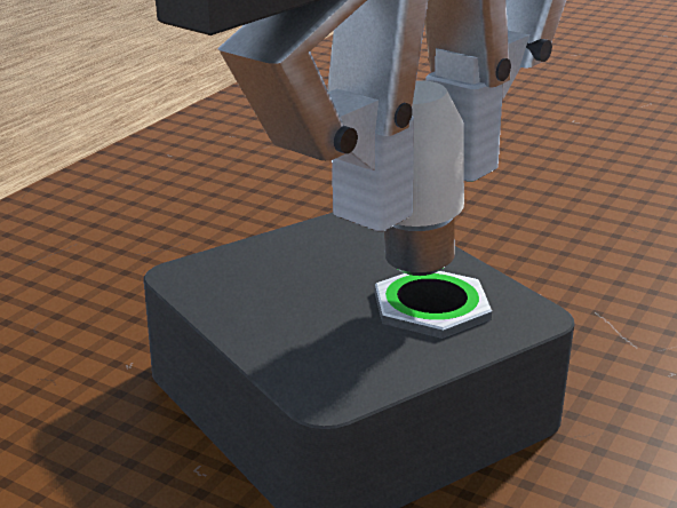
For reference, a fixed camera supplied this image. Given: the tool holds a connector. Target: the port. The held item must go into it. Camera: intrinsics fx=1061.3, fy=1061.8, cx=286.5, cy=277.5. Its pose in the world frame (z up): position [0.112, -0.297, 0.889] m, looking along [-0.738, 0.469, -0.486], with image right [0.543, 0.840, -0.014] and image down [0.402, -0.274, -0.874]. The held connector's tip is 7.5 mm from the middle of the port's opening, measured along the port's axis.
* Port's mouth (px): [432, 295]
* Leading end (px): [420, 263]
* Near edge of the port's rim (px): [431, 313]
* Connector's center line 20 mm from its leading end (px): [417, 178]
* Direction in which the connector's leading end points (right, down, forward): [0.09, 0.85, 0.52]
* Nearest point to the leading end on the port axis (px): [434, 264]
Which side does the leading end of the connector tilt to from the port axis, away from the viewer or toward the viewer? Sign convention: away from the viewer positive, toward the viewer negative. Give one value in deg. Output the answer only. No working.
2.8
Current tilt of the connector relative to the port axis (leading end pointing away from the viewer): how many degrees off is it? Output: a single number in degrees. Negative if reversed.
2.8
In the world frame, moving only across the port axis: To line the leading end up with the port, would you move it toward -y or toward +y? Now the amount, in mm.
2.1 mm +y
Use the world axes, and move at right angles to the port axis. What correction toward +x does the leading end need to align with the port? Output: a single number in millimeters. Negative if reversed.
2.1
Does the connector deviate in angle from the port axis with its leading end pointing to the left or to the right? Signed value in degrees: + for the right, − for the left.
3.9
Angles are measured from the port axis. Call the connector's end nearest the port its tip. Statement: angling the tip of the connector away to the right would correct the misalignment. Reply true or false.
false
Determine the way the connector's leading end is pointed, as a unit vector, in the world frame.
[0.01, 0.08, -1.00]
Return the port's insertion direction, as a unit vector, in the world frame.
[0.00, 0.00, -1.00]
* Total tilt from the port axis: 4.8°
